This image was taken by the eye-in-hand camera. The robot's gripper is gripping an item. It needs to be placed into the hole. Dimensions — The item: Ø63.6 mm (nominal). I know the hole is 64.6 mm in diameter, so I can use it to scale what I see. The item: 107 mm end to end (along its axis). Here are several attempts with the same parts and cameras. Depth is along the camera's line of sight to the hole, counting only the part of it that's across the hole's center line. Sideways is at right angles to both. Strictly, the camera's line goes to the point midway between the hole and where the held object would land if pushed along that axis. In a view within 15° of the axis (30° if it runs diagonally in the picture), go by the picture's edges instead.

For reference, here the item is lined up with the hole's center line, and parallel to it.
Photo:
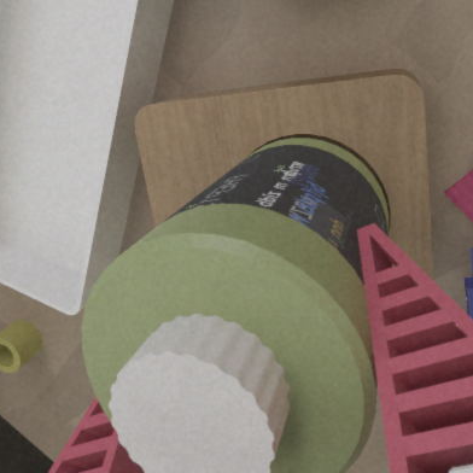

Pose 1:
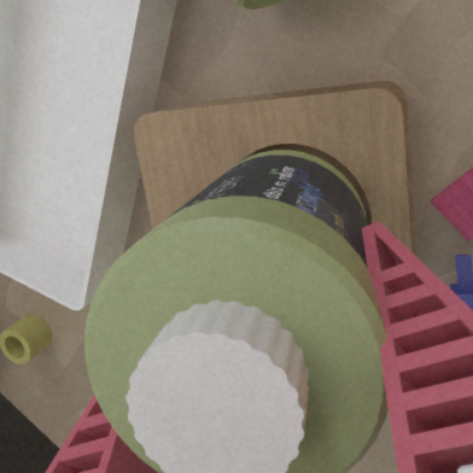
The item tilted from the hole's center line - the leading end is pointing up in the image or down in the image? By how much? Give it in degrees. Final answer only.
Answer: 4.7° down
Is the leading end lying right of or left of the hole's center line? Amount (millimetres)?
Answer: 0.4 mm left
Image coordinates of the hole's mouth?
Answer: (291, 220)
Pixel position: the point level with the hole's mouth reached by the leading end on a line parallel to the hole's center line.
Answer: (290, 221)

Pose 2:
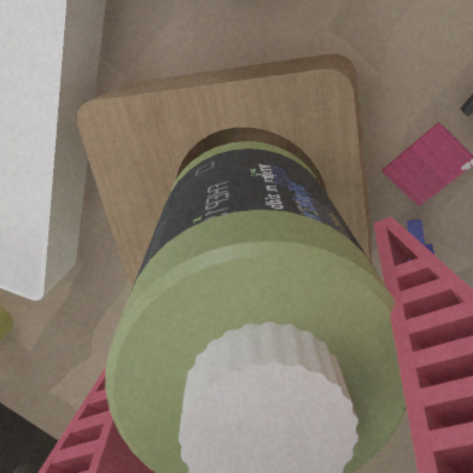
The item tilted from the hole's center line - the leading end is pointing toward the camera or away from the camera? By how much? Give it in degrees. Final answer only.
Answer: 13.5° away
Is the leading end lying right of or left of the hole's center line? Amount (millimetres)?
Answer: 2.2 mm right
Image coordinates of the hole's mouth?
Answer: (249, 202)
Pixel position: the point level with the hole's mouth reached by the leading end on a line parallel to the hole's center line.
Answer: (252, 208)

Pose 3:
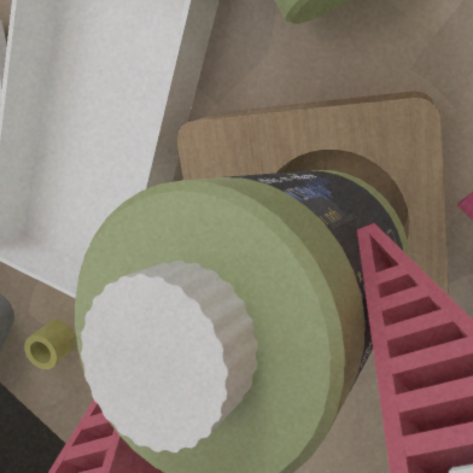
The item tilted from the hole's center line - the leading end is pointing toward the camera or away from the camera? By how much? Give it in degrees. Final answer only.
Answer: 7.9° away
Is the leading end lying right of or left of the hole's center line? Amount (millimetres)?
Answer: 2.2 mm right
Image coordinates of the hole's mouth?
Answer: (331, 222)
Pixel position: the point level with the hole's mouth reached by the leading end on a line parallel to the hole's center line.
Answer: (333, 229)

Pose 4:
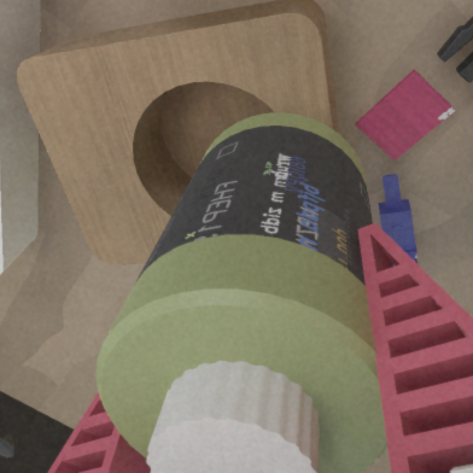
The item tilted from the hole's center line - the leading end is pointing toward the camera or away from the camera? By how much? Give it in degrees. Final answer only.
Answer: 1.5° away
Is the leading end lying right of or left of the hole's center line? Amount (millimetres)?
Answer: 27.5 mm right
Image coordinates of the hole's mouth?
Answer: (213, 164)
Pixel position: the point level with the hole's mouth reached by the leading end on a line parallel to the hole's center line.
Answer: (281, 188)

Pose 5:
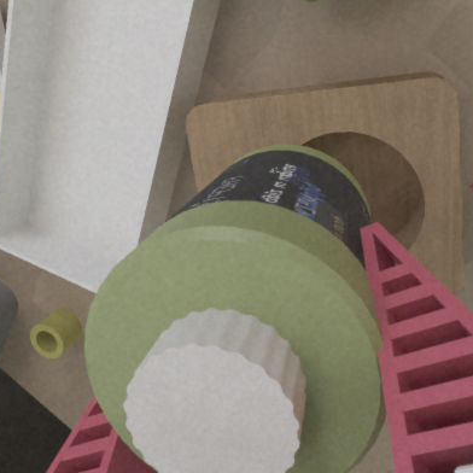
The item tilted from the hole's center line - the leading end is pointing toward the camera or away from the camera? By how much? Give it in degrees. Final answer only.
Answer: 4.4° away
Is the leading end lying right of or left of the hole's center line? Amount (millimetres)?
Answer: 17.8 mm left
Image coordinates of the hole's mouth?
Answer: (345, 206)
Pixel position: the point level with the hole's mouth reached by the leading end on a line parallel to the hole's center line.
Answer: (300, 203)

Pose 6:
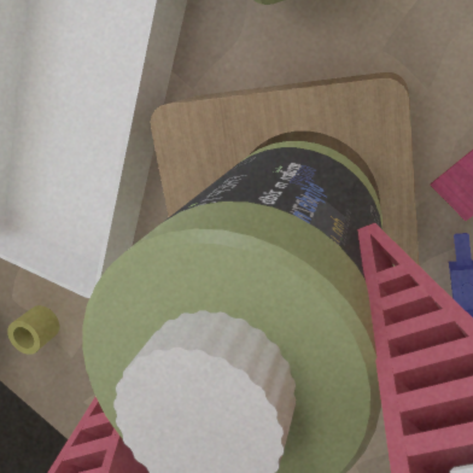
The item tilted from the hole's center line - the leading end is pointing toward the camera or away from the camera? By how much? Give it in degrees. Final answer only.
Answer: 2.0° away
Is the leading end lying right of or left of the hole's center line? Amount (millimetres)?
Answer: 1.3 mm right
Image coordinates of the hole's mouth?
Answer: (304, 203)
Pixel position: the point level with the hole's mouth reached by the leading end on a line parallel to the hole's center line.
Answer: (309, 201)

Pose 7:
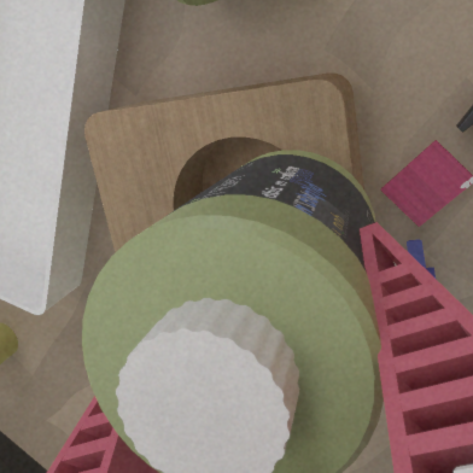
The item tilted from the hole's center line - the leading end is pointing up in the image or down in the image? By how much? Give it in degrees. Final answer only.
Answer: 5.0° down
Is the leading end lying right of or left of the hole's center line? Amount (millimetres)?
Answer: 22.4 mm right
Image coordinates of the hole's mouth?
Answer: (244, 213)
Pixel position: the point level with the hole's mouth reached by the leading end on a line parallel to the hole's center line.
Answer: (296, 223)
